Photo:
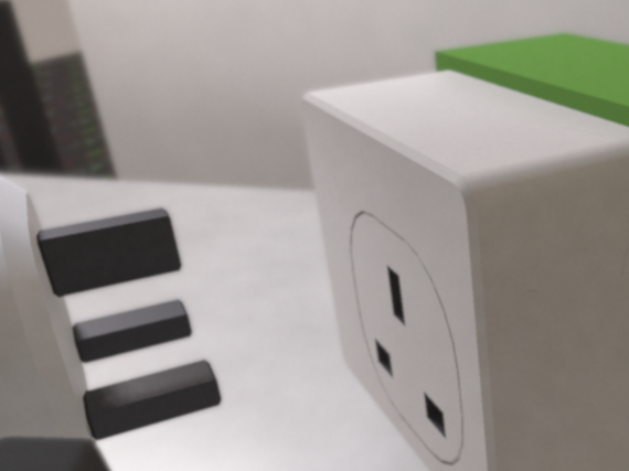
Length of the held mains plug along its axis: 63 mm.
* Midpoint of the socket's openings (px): (401, 336)
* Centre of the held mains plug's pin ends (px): (186, 287)
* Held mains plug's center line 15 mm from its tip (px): (68, 314)
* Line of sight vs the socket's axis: 73.0 degrees
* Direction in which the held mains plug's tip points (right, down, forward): [0.87, -0.25, 0.43]
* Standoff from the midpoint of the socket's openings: 30.4 mm
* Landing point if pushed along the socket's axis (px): (388, 238)
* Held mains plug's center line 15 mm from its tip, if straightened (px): (69, 316)
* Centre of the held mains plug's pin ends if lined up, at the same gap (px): (213, 393)

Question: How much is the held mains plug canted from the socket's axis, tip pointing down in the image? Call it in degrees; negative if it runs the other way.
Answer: 1.0

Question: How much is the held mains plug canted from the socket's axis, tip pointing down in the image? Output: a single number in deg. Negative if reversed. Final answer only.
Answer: 1.0

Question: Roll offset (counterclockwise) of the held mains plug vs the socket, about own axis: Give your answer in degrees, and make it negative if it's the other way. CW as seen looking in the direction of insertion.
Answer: -0.8

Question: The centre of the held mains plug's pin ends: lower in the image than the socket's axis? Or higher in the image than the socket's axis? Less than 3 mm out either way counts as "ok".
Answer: Higher

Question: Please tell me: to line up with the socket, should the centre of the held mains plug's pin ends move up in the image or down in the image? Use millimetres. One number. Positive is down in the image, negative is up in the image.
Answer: 15.7

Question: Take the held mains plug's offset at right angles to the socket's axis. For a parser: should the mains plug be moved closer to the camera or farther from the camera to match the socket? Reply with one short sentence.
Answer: It should be moved farther from the camera.

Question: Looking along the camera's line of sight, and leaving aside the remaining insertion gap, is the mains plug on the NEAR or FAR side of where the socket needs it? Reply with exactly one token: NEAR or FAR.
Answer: NEAR
